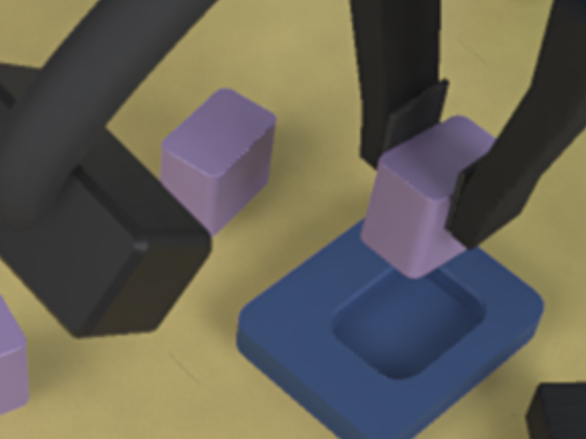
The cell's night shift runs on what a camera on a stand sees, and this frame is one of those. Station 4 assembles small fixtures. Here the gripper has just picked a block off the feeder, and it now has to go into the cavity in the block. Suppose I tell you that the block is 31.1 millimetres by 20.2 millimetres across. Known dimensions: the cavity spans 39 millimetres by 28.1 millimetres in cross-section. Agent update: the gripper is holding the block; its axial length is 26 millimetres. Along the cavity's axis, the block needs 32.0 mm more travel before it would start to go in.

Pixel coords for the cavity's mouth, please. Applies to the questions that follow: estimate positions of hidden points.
(408, 315)

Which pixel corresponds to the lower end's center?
(425, 234)

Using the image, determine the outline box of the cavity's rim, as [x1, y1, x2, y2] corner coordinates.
[321, 249, 494, 386]

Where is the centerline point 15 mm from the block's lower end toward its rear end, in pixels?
(438, 189)

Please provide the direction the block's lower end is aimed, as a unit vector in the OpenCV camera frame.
[-0.11, 0.63, 0.77]

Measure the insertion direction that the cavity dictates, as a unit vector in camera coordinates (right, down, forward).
[-0.06, 0.55, 0.84]

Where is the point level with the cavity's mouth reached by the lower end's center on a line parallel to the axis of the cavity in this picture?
(404, 312)

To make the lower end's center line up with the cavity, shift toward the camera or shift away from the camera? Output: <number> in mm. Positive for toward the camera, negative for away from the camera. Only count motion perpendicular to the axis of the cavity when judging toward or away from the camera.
0.8

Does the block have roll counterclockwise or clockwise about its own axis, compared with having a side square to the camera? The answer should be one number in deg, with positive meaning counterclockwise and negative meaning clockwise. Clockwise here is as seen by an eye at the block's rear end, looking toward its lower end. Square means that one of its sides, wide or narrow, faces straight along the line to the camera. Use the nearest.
-32

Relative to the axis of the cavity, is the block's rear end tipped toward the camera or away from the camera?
Away

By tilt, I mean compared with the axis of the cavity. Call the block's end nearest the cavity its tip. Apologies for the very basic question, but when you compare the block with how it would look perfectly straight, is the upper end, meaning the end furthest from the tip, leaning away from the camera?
Yes

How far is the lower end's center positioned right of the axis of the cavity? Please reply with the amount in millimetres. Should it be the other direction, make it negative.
-1.2

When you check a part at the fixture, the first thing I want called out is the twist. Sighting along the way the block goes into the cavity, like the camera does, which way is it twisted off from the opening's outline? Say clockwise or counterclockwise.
clockwise
